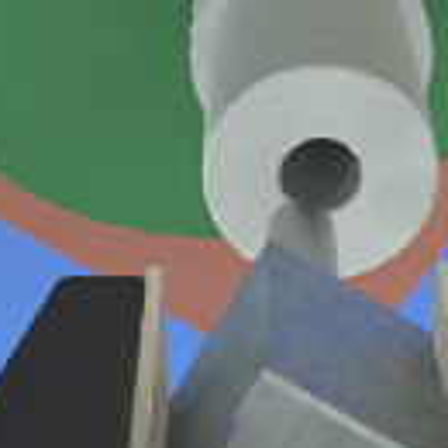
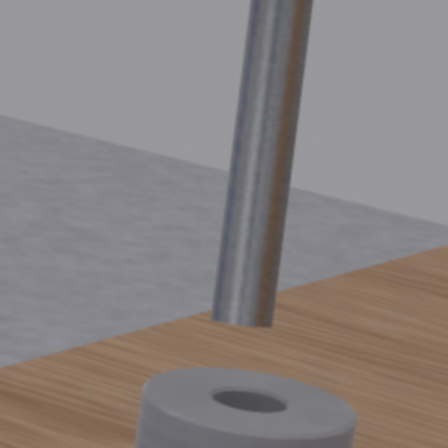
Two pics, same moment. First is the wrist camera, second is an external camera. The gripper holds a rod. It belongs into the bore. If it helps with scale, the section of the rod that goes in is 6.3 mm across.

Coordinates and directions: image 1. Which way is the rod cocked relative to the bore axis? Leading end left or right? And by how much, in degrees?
0°
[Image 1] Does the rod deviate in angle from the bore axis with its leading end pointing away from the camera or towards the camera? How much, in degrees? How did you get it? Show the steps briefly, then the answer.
If it were straight, the rod would be seen about 27° from end-on
It's seen about 16° from end-on
Its rear end leans 27 - 16 = 11° towards the camera, so its leading end points away from the camera
So: away, 11°
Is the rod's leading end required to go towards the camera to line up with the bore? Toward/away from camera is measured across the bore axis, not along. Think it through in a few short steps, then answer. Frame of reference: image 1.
Image 1: leading end at (301, 233), bore at (321, 176)
Image 2: leading end at (241, 323), bore at (250, 399)
Let g be the gap along the axis, d the offset away from image 1's camera, and s the offset to the right in image 1
s ≈ -2.2 mm
In image 1 it looks 5.0 mm out along the axis: 0.43 g + 0.9 d + 0.01 s = 5.0
In image 2 it looks 7.5 mm out along the axis: 0.96 g - 0.28 d + 0.03 s = 7.5
Solving: g = 8.3 mm, d = 1.6 mm
So: yes
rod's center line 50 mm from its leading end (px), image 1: (305, 438)
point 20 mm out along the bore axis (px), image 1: (329, 277)
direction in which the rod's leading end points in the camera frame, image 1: [-0.01, -0.22, 0.98]
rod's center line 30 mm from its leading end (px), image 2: (278, 29)
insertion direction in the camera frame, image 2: [-0.14, 0.97, 0.22]
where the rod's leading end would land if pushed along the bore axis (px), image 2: (229, 401)
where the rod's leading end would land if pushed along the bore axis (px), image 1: (298, 194)
